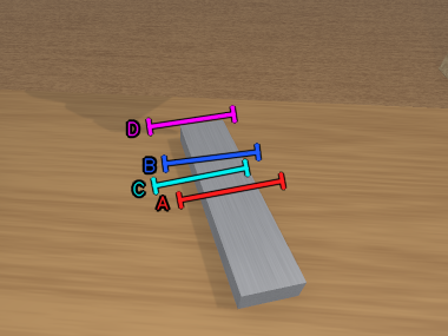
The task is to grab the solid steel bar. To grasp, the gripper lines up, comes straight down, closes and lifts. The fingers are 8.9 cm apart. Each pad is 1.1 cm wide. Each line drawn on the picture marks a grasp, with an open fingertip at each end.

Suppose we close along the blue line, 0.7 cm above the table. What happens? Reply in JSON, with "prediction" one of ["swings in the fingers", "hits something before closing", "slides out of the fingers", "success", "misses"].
{"prediction": "swings in the fingers"}
